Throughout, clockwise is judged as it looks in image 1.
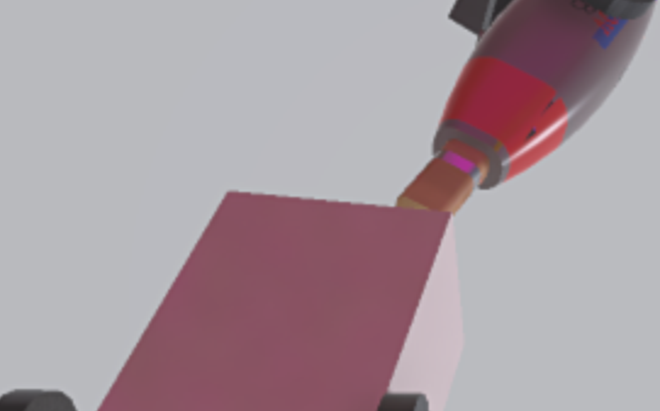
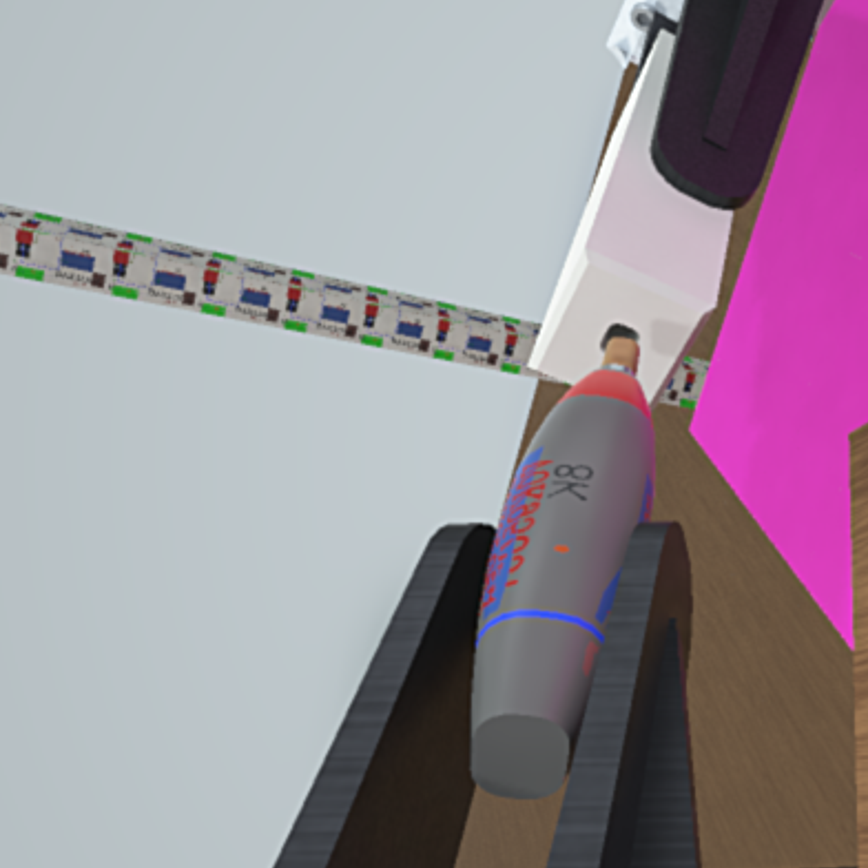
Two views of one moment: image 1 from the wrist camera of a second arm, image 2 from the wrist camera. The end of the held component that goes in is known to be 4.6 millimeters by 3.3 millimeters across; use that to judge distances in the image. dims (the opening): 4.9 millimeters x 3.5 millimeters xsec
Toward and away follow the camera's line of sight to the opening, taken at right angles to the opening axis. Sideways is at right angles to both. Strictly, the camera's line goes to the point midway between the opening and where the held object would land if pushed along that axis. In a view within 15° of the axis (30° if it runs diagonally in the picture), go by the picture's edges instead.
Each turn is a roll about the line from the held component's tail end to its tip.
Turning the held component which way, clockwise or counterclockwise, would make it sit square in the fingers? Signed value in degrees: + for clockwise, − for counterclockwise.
15
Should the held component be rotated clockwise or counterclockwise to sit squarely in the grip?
clockwise
